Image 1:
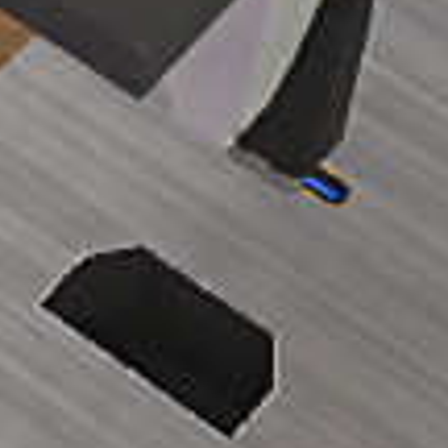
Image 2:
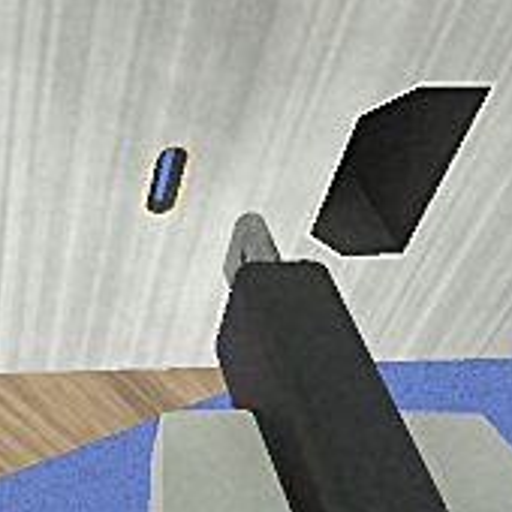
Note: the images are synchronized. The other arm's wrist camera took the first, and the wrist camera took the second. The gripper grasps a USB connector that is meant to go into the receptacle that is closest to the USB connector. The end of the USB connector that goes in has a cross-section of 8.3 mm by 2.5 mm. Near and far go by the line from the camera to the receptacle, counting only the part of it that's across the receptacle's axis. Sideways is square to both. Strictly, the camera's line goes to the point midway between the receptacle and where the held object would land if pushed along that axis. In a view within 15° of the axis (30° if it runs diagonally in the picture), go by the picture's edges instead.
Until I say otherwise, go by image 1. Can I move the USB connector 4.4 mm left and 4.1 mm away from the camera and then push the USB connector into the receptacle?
Not yet. That move goes the wrong way. Swing the USB connector's rear end 2 deg left, pivoting on its leading end. Move the USB connector 4.4 mm right and 4.1 mm away from the camera. Then slide it straight in.
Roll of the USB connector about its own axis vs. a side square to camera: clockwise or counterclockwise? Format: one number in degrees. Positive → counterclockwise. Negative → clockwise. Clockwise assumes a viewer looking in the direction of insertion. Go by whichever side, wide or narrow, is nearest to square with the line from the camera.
-25
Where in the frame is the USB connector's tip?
(263, 169)
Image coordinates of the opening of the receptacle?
(309, 175)
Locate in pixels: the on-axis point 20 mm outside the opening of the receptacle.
(328, 57)
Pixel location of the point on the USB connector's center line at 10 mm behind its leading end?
(275, 108)
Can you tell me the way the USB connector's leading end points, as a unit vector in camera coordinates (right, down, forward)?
[-0.03, 0.54, 0.84]
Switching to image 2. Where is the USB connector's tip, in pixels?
(242, 243)
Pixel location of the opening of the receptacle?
(166, 181)
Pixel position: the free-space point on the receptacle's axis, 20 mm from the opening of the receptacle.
(233, 365)
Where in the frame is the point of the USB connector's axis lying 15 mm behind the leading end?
(300, 390)
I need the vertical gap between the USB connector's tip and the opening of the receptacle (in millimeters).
6.3
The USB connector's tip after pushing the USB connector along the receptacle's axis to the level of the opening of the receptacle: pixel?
(220, 194)
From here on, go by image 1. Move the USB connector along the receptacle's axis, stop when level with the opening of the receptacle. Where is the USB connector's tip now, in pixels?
(258, 204)
